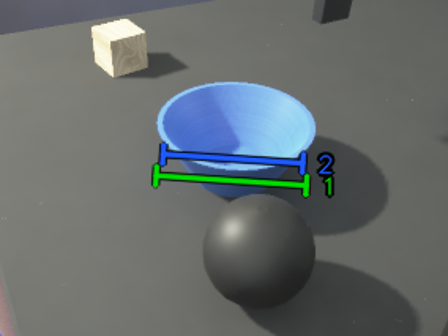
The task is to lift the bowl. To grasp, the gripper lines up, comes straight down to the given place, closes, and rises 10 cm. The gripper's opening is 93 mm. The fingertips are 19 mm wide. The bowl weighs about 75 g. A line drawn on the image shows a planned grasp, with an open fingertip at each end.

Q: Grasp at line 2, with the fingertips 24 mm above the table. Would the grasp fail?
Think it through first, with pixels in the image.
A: Open fingertips: (163, 154) and (302, 163)
Way in: a finger hits the bowl at (314, 135).
Answer: Yes.
